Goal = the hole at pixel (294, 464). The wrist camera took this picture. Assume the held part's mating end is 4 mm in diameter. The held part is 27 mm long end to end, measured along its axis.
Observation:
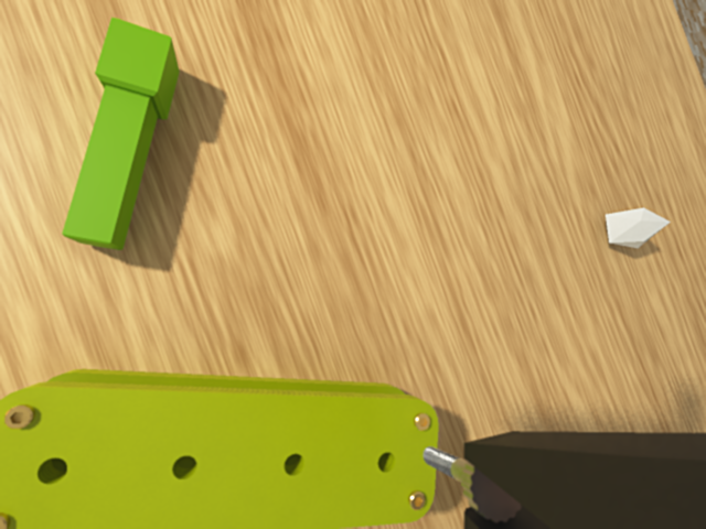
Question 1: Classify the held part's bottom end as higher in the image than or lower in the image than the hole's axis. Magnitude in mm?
Higher, 2.7 mm
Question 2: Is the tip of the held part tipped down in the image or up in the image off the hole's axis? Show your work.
Tip at [430, 455]
20 mm back along its center line: [475, 477]
If it were straight, that would be at [489, 499]
The difference has a component of 23.5 px up in the image
At about 6.02 px/mm, that's 23.5 / 6.02 = 3.9 mm
Its back end leans asin(3.9 / 20) = 11° that way, so its tip points down in the image
Answer: Down
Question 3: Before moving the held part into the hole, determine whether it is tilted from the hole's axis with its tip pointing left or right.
Right
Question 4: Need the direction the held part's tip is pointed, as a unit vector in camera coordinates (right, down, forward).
[-0.19, 0.32, 0.93]
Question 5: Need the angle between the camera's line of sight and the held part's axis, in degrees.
24 degrees
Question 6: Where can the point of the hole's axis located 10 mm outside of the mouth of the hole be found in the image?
[301, 484]
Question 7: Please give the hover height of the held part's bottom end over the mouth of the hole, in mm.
11.9 mm
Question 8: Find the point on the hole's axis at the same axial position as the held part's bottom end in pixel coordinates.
[303, 488]
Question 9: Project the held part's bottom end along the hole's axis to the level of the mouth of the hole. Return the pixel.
[407, 438]
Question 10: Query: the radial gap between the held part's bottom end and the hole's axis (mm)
29.8 mm
